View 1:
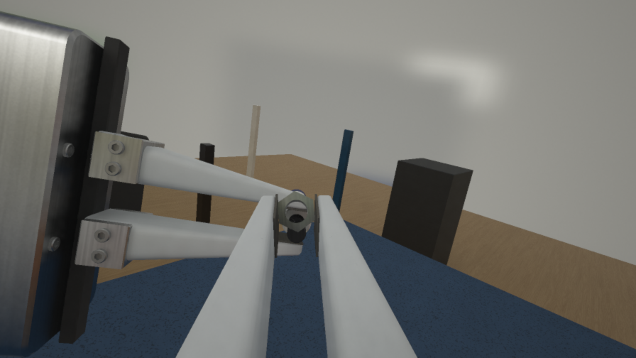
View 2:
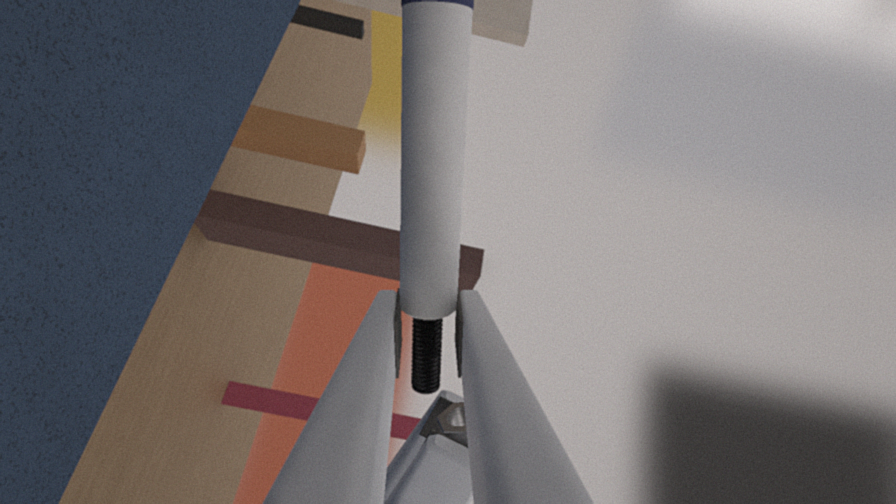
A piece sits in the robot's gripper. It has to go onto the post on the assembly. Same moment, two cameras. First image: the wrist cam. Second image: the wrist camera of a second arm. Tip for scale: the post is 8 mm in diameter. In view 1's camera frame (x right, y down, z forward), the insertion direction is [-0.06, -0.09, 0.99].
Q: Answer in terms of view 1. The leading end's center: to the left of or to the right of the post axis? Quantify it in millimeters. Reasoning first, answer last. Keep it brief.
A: Leading end at x=296, y=212, post at x=296, y=233
Gap along the axis ≈ 7.9 mm
Pushed straight on, it lands at x=296, y=209
Its miss has a component of 0.1 px left
Scale that way ≈ 2.48 px/mm
Offset = 0.1 / 2.48 = 0.0 mm
So: 0.0 mm

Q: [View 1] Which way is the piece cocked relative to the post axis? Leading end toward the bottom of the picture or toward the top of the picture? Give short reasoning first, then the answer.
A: Leading end at x=296, y=212
10 mm back along its center line: x=296, y=210
If it were straight, that would be at x=296, y=217
The difference has a component of 6.9 px toward the top of the picture
At about 2.85 px/mm, that's 6.9 / 2.85 = 2.4 mm
Its back end leans asin(2.4 / 10) = 14° that way, so its leading end points toward the bottom of the picture
So: Down

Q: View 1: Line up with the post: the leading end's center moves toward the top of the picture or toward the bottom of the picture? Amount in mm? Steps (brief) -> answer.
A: Leading end at x=296, y=212, post at x=296, y=233
Gap along the axis ≈ 7.9 mm
Pushed straight on, it lands at x=296, y=209
Its miss has a component of 24.9 px toward the top of the picture
Scale that way ≈ 2.44 px/mm
Offset = 24.9 / 2.44 = 10.2 mm
So: 10.2 mm down
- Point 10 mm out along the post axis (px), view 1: x=296, y=240
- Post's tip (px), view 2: x=425, y=386
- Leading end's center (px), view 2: x=461, y=416
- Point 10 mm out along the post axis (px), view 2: x=424, y=417
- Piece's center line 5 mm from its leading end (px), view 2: x=465, y=431
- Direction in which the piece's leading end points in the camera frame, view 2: [-0.20, -0.94, -0.27]
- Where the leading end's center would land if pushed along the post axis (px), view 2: x=463, y=391
